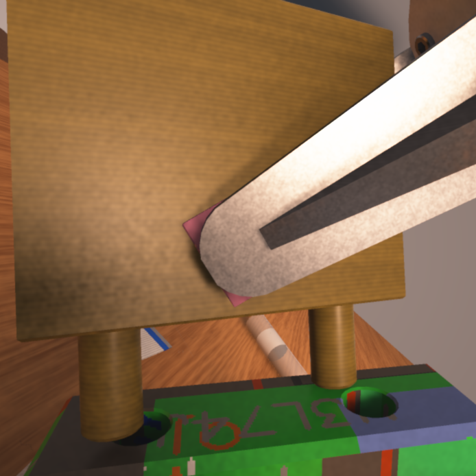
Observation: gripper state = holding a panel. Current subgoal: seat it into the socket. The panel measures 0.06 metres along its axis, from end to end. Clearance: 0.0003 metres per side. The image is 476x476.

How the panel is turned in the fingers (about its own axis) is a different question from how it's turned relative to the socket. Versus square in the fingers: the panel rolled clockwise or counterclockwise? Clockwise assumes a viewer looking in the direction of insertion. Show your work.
Across its leading end, its midline runs from (82, 437) to (351, 379)
Square in the fingers, that would run from (87, 419) to (370, 389)
So it's rolled about 16° counterclockwise
Answer: Counterclockwise
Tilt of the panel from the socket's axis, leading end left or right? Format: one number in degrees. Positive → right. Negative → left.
2
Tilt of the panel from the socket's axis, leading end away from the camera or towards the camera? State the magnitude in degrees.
Towards, 12°
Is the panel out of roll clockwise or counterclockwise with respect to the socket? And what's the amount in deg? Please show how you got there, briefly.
Across its leading end, its midline runs from (82, 437) to (351, 379)
Matched to the socket, that would run from (87, 419) to (370, 389)
So it's rolled about 16° counterclockwise
Answer: Counterclockwise, 16°
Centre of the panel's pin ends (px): (237, 403)
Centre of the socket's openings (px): (260, 412)
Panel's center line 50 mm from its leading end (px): (224, 82)
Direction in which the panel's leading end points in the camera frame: [0.04, 1.00, -0.02]
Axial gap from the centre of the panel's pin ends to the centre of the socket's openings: 1.7 mm
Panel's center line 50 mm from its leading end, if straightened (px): (231, 58)
